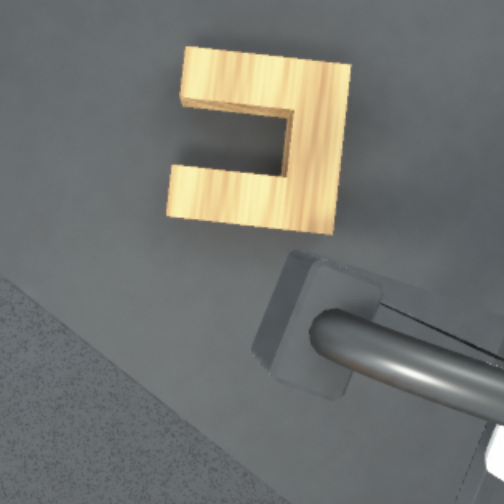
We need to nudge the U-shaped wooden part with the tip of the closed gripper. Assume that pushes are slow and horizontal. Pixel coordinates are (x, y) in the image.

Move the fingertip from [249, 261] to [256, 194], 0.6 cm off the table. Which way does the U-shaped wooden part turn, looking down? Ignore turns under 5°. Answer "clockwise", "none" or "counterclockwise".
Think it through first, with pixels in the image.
In the image, it goes mostly up.
The center of mass is at [266, 144].
The push's line passes through the center of mass.
Pushing up, through the center of mass, slides it with almost no turn.
Answer: none
